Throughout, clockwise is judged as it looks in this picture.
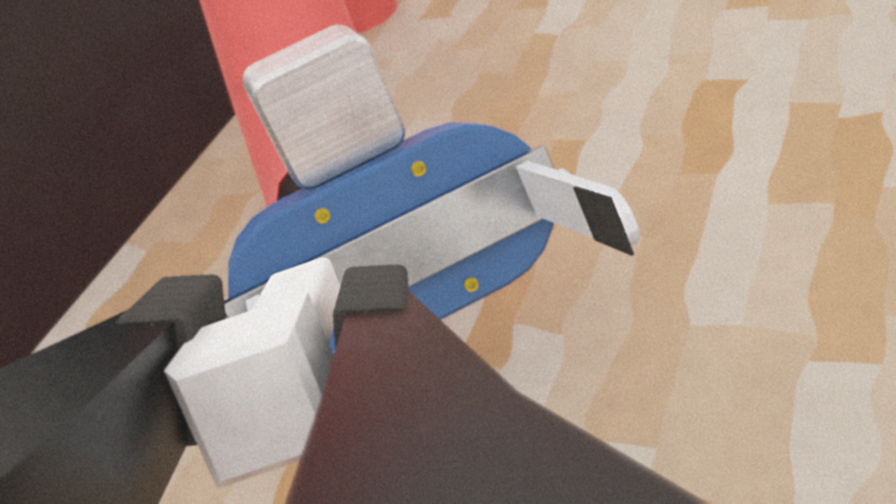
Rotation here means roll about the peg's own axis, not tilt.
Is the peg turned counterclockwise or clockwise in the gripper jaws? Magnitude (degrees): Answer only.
16 deg counterclockwise
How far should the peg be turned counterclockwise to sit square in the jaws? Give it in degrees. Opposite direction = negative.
-16
